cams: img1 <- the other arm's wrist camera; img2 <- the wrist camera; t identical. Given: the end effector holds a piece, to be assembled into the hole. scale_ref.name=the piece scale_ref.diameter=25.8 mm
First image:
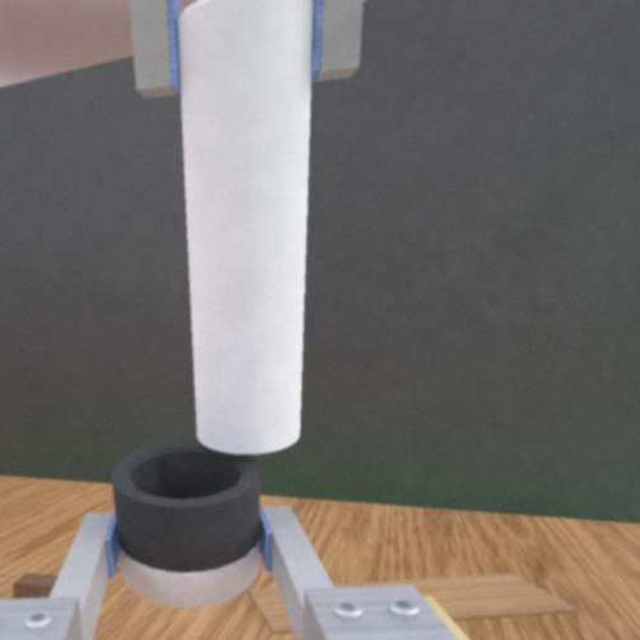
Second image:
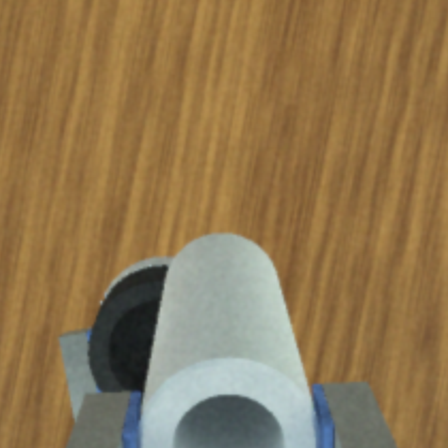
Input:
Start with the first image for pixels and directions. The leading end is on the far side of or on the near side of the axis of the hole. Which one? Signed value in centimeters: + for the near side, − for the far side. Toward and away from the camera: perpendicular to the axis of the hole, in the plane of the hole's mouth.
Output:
-1.50
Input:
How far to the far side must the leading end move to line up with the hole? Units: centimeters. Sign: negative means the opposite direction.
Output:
-1.50
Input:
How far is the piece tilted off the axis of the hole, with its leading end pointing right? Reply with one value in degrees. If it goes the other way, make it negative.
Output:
1
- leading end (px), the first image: (247, 433)
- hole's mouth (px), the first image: (185, 469)
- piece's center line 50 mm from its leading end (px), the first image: (246, 222)
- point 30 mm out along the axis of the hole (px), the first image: (180, 344)
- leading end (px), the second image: (221, 288)
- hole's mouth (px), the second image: (162, 354)
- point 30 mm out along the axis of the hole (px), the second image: (157, 400)
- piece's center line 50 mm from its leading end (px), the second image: (224, 359)
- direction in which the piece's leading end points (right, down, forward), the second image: [0.01, -0.26, 0.96]
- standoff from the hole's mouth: 0.29 cm
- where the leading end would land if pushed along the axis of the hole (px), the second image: (221, 285)
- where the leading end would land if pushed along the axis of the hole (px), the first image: (247, 443)
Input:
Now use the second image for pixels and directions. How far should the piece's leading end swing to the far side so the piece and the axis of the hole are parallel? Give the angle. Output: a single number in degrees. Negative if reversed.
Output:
0
